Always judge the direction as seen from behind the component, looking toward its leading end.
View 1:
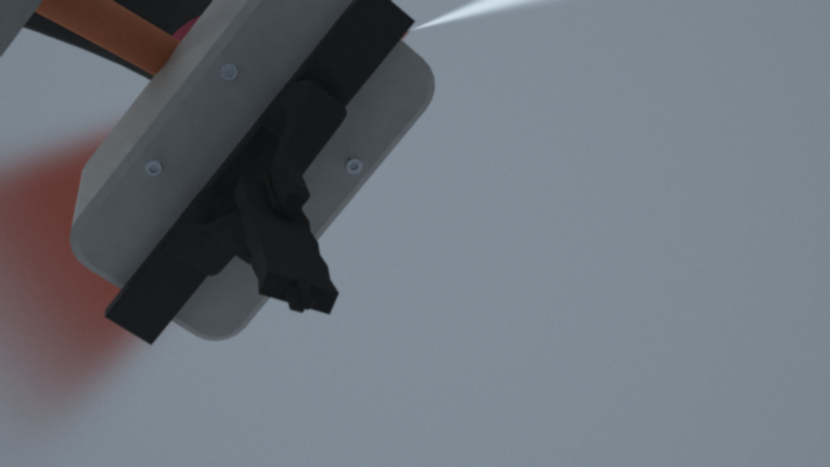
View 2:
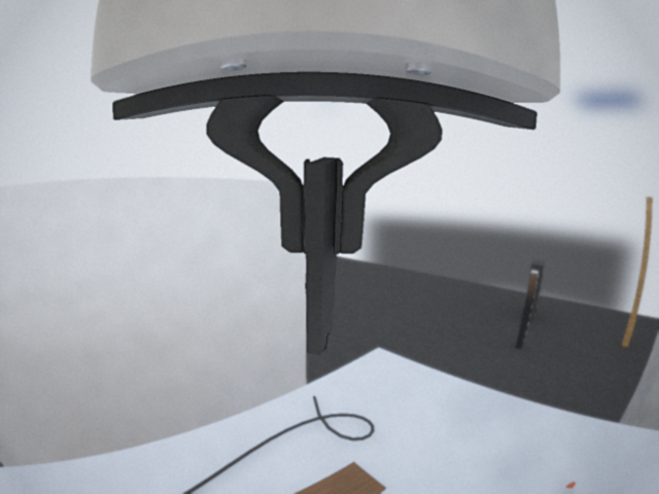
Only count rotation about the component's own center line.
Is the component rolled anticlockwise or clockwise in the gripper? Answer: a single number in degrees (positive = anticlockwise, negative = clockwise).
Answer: -17
